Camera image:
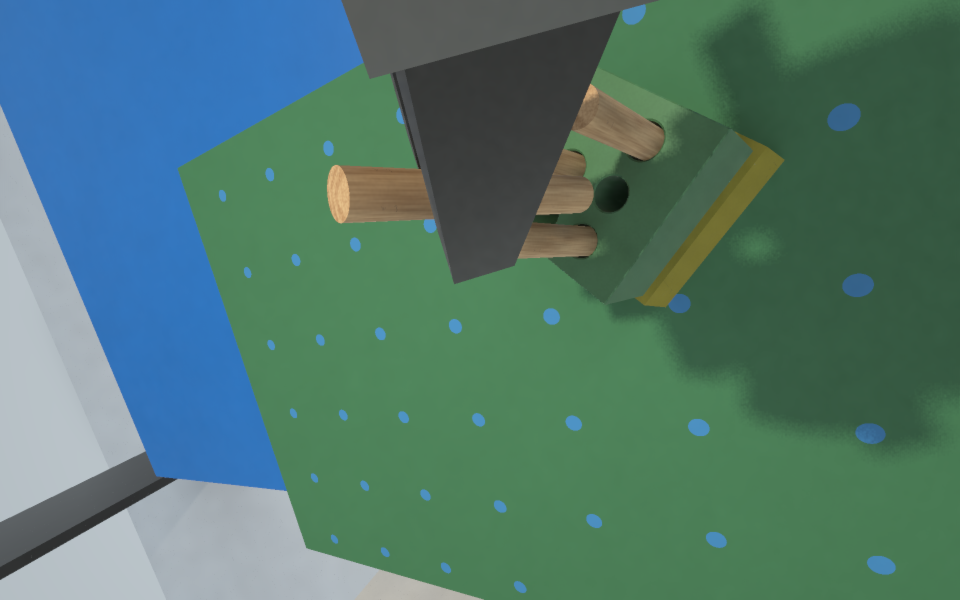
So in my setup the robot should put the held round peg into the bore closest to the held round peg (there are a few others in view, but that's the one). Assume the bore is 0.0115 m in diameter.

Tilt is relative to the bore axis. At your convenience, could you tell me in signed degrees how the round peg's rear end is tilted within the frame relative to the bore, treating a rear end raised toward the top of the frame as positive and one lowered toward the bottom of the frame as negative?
-6°
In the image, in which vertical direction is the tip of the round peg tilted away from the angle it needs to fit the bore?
Up
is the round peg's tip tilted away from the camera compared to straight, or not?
no
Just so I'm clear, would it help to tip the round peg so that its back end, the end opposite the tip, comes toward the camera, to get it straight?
Yes
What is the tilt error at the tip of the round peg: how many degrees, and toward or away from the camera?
8° toward the camera
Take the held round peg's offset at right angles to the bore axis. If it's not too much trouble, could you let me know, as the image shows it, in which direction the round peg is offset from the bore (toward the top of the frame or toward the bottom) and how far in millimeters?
Toward the bottom of the frame, 2.0 mm
